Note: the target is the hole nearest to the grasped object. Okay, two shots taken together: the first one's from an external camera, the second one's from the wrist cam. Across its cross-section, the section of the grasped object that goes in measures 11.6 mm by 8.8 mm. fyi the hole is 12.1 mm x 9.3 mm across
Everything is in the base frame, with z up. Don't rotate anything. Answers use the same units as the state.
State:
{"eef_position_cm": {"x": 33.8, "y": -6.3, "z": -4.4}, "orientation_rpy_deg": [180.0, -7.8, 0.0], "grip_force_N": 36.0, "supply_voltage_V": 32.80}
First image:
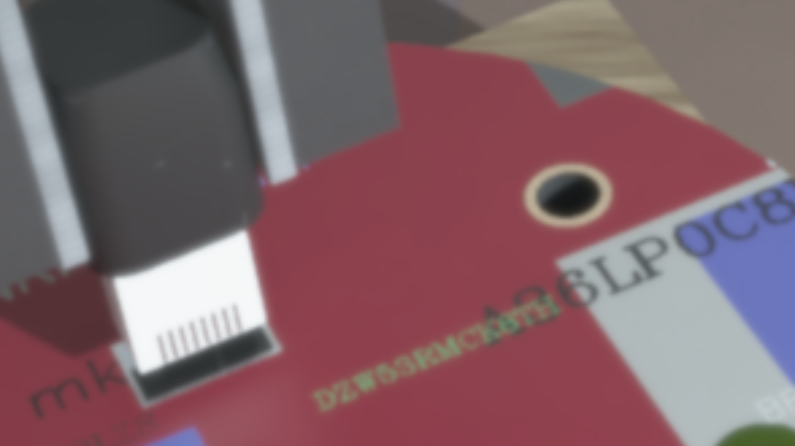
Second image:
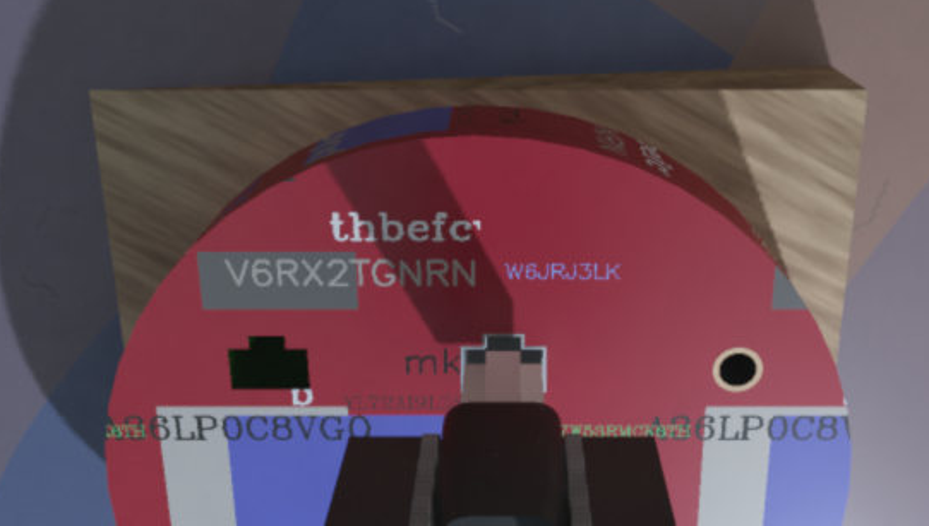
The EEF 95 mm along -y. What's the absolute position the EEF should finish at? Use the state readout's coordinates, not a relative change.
{"x": 33.8, "y": -15.8, "z": -4.4}
